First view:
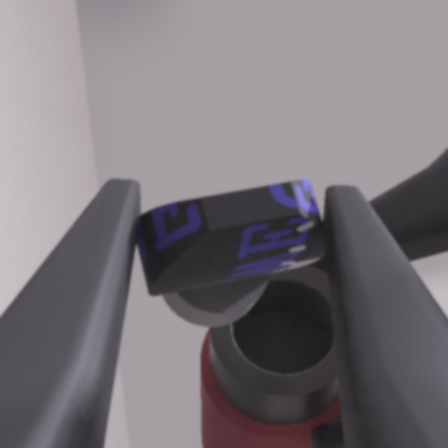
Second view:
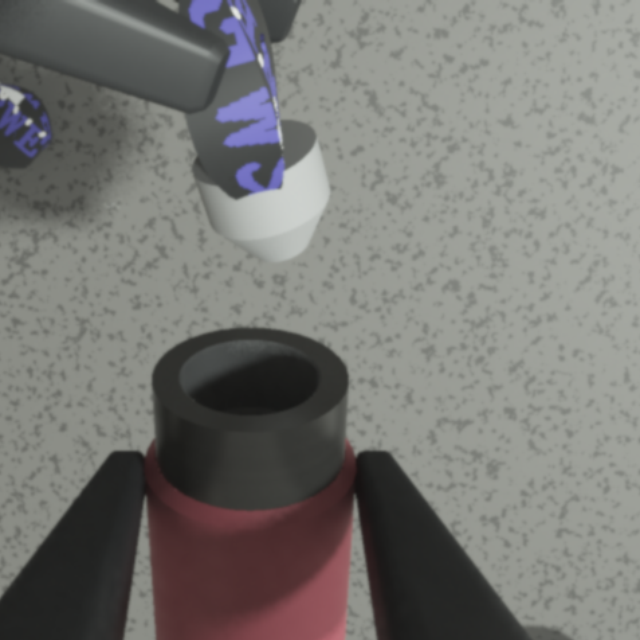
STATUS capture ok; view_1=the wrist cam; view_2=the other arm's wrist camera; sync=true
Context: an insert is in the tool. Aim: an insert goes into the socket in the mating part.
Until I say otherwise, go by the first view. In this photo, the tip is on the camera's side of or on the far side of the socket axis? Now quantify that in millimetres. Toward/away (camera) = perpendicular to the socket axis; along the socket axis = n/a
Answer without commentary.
camera's side, 0.5 mm
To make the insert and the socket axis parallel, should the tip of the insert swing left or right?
right
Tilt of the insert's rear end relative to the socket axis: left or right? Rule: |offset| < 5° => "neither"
right
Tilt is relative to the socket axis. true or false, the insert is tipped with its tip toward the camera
false
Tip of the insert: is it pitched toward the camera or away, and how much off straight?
Away, 12°
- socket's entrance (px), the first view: x=284, y=325
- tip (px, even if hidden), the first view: x=201, y=287
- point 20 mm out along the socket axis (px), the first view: x=292, y=254
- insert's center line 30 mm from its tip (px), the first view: x=246, y=213
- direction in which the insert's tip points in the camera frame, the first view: [-0.22, 0.41, 0.89]
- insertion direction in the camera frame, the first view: [-0.04, 0.61, 0.79]
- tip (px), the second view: x=281, y=245
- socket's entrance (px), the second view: x=250, y=375
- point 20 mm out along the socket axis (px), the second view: x=250, y=212
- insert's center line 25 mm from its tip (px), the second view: x=222, y=45
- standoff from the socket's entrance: 10.7 mm
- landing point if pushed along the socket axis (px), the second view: x=280, y=325
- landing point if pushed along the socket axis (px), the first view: x=202, y=323
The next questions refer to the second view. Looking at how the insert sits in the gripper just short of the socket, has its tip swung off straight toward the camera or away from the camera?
Its tip has swung 7° away from the camera.
